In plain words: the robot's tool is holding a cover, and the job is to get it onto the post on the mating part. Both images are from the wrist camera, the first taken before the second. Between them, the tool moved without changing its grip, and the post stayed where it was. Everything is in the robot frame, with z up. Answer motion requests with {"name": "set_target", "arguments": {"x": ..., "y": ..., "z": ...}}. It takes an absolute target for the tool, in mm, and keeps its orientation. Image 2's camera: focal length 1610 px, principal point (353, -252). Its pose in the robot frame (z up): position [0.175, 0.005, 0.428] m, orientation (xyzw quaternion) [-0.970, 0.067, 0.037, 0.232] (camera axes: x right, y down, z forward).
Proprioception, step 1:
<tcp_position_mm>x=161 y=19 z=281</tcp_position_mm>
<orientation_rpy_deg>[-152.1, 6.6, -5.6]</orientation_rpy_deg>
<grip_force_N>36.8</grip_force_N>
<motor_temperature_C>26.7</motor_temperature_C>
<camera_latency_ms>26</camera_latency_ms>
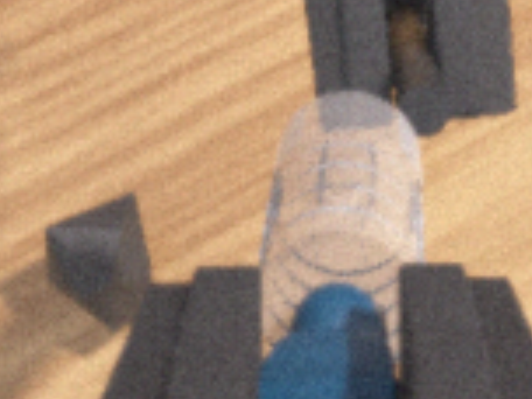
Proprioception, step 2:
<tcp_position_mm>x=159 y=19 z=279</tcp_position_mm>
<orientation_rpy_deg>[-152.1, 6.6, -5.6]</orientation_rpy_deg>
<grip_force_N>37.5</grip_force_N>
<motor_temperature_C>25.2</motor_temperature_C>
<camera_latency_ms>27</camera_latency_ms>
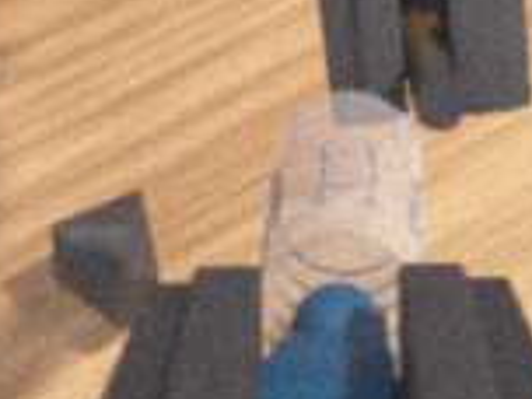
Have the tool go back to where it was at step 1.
{"name": "set_target", "arguments": {"x": 161, "y": 19, "z": 281}}
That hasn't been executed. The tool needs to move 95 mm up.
{"name": "set_target", "arguments": {"x": 159, "y": 19, "z": 374}}
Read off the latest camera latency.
27 ms
